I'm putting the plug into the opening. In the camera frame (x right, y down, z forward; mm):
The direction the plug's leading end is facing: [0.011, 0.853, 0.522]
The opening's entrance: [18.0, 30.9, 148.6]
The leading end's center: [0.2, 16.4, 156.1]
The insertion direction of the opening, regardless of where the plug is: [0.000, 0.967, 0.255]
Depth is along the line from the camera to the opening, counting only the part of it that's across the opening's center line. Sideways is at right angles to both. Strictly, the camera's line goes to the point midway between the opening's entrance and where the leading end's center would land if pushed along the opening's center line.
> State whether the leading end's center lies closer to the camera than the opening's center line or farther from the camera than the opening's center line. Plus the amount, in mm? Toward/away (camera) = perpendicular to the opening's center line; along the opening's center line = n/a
farther, 9.7 mm
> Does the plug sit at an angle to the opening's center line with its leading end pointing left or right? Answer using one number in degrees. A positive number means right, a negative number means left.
-0.5
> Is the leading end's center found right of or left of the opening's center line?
left
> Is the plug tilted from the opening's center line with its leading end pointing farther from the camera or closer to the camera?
farther
